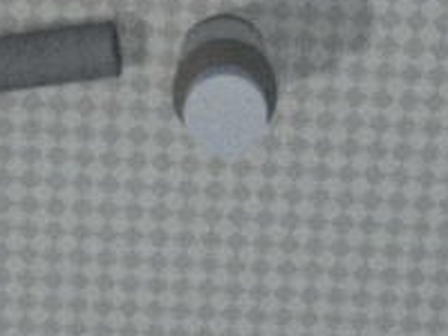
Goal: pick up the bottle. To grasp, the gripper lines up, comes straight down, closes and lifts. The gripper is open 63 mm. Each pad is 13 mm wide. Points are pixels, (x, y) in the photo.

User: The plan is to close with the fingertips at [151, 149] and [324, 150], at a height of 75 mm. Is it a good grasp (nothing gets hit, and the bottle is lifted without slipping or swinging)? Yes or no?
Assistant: No
